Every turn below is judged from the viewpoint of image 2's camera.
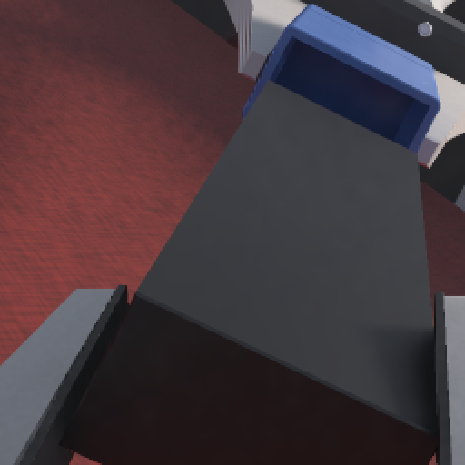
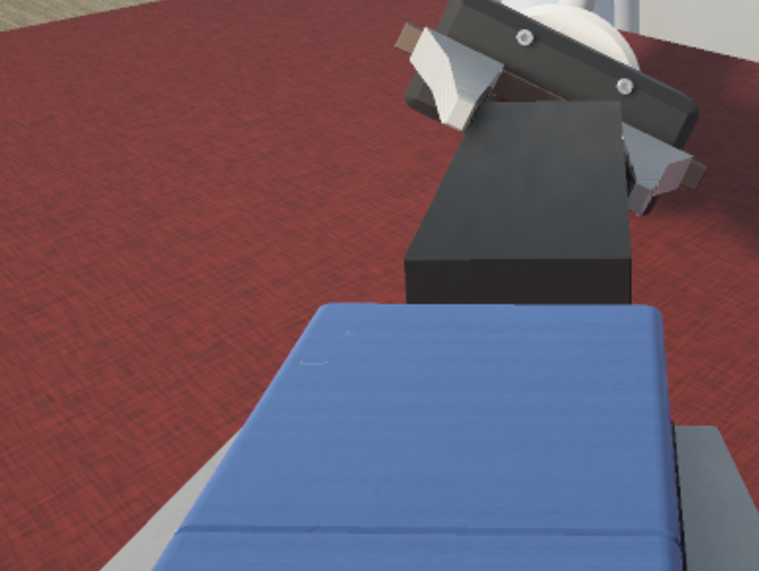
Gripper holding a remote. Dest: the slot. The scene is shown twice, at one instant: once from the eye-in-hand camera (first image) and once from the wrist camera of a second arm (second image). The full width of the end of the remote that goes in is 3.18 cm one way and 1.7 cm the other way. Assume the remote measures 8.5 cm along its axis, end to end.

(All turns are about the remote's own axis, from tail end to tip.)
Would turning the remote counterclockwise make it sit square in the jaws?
No
